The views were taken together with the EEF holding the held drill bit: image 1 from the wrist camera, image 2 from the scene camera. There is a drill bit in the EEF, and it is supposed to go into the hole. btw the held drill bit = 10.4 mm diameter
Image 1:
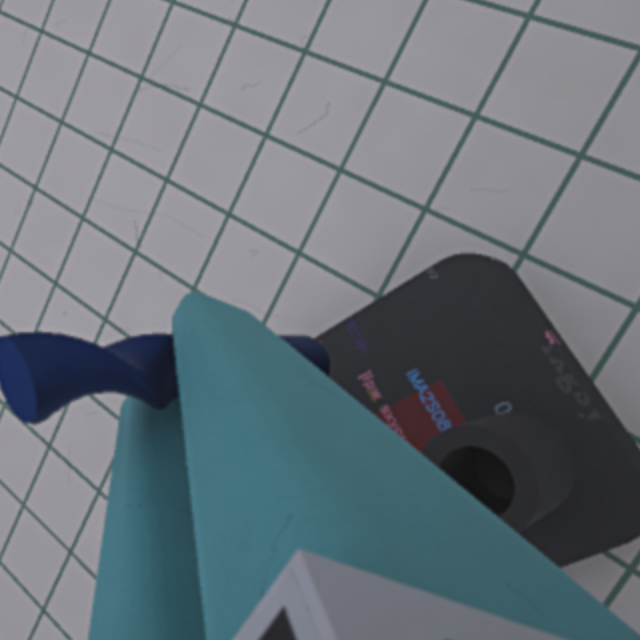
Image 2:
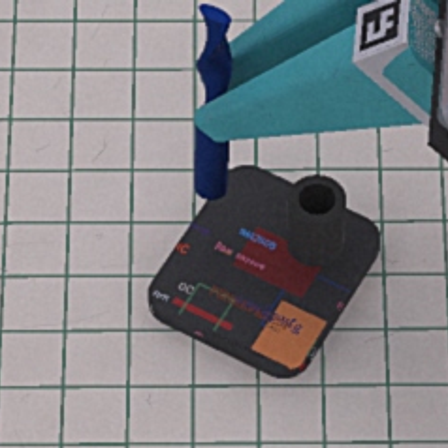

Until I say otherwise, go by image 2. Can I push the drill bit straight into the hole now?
Not yet. Tilt the drill bit's rear end 3 degrees to the near side, pivoting on its leading end. Move the drill bit 32.1 mm right and 1.7 mm to the near side. Then slide it straight in.
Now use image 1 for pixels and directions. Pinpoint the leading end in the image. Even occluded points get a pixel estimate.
(303, 364)
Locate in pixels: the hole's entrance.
(474, 483)
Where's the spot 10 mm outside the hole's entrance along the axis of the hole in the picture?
(453, 492)
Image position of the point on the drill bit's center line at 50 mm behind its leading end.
(151, 371)
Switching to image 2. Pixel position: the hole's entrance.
(317, 199)
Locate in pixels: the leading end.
(211, 188)
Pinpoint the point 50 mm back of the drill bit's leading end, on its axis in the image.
(213, 80)
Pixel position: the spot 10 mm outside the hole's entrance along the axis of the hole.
(317, 180)
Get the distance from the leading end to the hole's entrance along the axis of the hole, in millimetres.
2.9 mm
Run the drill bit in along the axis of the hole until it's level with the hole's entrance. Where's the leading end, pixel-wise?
(211, 194)
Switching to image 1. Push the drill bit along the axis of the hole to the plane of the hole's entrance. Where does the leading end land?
(311, 363)
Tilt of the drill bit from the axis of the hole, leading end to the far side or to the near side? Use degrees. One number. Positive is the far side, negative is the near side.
4
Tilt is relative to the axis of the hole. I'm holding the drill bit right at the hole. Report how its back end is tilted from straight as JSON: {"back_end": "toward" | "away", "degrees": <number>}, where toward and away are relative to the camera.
{"back_end": "toward", "degrees": 4}
